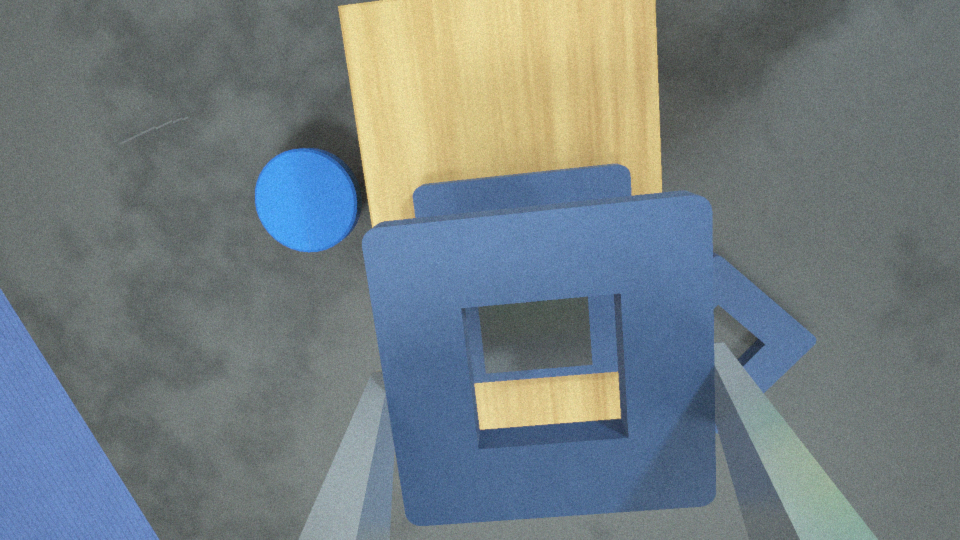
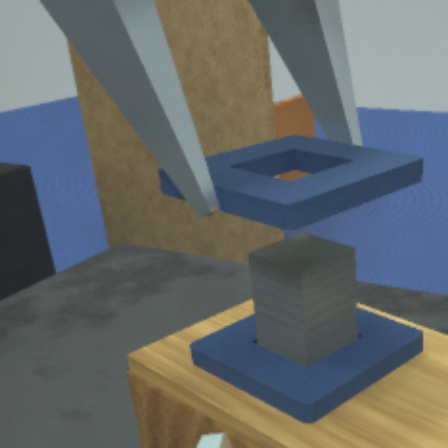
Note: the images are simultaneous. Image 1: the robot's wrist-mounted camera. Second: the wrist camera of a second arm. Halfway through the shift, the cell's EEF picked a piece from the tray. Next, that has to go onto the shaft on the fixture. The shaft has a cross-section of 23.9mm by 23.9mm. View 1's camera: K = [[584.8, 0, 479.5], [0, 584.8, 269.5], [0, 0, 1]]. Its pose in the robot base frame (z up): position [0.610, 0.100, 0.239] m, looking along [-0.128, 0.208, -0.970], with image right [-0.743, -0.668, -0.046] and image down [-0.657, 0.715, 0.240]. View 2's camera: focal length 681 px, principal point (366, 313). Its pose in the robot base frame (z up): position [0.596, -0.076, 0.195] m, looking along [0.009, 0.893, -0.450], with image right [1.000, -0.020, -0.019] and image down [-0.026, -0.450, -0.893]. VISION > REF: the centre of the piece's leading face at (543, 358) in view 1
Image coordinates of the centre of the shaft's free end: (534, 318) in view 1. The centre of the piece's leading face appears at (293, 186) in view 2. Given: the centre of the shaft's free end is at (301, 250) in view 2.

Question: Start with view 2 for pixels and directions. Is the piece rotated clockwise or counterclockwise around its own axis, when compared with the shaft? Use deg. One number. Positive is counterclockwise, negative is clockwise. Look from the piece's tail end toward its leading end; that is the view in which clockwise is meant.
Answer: 0
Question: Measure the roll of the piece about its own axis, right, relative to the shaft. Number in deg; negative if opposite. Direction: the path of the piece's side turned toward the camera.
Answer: 0
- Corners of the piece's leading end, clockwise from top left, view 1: (368, 222), (697, 188), (703, 482), (412, 503)
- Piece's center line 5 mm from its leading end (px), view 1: (545, 369)
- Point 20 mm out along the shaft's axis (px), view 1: (538, 353)
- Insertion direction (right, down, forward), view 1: [0.05, -0.24, 0.97]
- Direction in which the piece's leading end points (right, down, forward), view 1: [0.04, -0.24, 0.97]
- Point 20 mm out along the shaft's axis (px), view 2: (297, 188)
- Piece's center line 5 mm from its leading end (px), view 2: (292, 170)
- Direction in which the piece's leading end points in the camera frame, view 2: [0.03, 0.89, 0.45]
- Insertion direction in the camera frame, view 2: [0.02, 0.89, 0.45]
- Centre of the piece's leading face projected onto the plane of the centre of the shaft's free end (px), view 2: (298, 250)
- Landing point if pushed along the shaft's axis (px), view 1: (538, 322)
